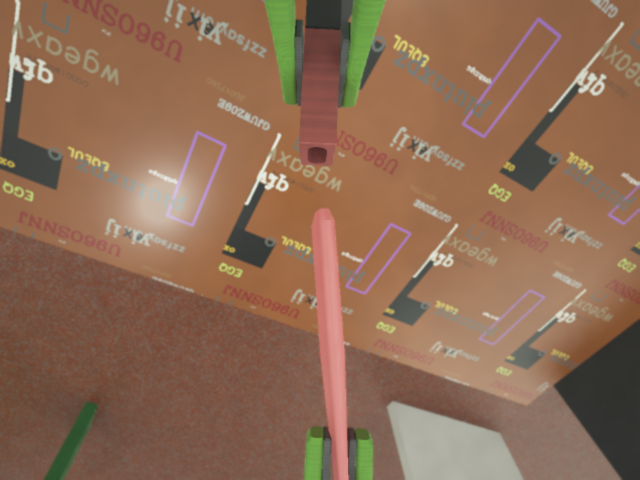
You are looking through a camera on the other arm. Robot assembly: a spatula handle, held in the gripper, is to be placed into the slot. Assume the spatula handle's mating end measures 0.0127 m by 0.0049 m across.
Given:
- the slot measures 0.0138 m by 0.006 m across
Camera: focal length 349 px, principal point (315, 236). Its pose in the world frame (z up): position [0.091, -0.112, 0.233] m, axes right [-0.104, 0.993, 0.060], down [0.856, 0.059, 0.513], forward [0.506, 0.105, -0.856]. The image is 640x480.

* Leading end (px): (321, 211)
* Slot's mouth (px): (317, 155)
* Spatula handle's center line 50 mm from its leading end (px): (333, 381)
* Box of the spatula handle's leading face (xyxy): [315, 208, 328, 213]
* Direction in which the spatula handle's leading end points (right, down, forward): [-0.07, -0.99, 0.13]
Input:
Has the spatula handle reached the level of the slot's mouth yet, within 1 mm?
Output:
No
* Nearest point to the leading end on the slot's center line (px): (314, 210)
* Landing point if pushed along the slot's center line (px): (324, 156)
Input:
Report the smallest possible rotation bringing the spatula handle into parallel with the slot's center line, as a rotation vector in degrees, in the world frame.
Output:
[4, 0, -5]
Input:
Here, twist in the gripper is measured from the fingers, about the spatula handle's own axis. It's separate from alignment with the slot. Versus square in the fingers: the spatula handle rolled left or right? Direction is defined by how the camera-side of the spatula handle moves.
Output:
Right
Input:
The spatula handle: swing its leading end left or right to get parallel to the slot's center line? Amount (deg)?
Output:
Right, 6°
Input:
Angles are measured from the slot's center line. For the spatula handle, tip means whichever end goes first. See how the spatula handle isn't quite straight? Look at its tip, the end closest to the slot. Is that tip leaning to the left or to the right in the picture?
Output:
Left
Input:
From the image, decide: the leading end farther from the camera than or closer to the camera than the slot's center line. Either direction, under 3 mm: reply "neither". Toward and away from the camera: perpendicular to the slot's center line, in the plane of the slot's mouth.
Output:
neither
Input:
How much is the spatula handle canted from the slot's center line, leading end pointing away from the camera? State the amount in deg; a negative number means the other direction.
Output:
-1
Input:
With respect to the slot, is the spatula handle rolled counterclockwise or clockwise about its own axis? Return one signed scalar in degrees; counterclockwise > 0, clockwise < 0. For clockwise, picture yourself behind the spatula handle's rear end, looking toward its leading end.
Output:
-13
